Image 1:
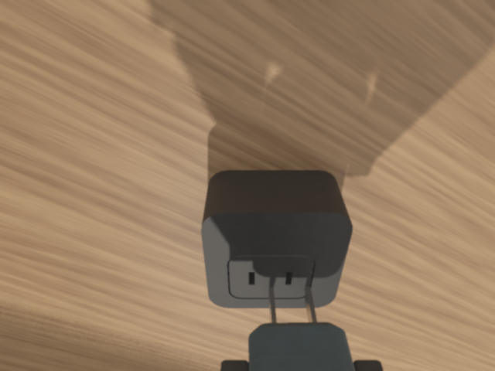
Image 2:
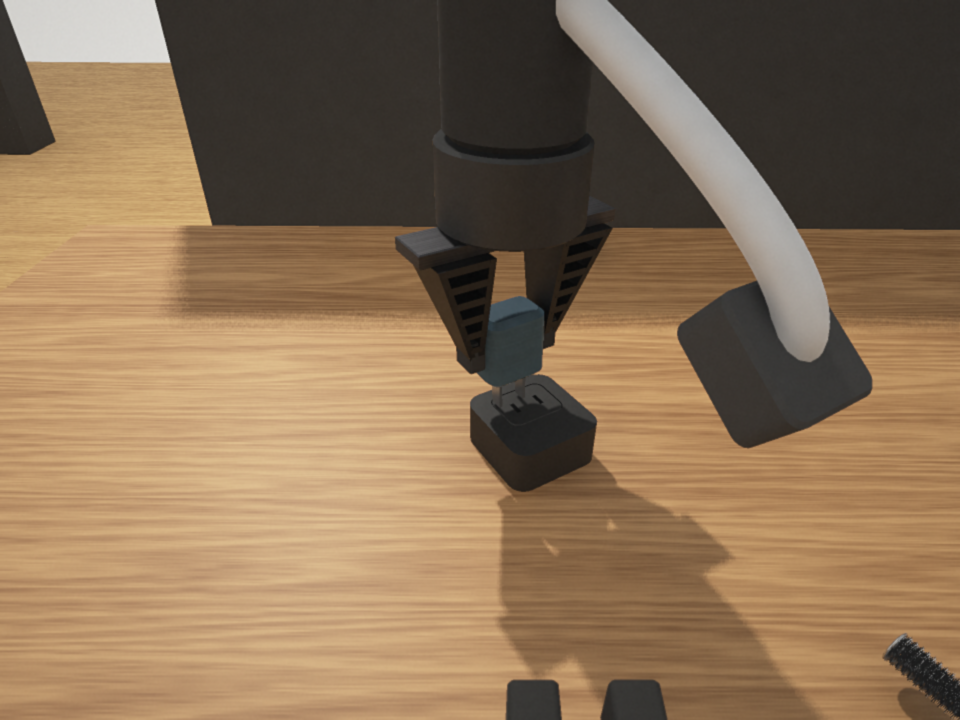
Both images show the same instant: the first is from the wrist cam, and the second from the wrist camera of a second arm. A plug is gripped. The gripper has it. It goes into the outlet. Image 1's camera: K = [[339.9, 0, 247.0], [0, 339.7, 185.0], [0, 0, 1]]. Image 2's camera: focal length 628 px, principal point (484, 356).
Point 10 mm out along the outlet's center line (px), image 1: (272, 304)
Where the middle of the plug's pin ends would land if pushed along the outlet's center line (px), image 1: (288, 288)
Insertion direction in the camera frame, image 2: [-0.01, 0.82, 0.57]
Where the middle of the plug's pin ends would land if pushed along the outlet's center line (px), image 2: (508, 402)
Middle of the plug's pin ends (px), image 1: (289, 291)
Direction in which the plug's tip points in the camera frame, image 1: [-0.02, -0.62, 0.78]
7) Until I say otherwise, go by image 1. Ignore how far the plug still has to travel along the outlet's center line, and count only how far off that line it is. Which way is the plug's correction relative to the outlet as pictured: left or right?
Left
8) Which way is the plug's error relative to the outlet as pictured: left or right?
Right
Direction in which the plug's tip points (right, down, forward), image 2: [0.02, 0.83, 0.56]
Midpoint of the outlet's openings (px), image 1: (270, 278)
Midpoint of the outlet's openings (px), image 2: (526, 403)
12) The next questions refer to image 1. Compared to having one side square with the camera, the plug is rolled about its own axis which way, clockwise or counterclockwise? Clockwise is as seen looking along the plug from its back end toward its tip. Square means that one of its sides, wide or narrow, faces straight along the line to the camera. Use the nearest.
Clockwise
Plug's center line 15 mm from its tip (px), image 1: (294, 332)
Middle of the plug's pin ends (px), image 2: (508, 399)
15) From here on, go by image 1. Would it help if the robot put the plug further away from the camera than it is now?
No
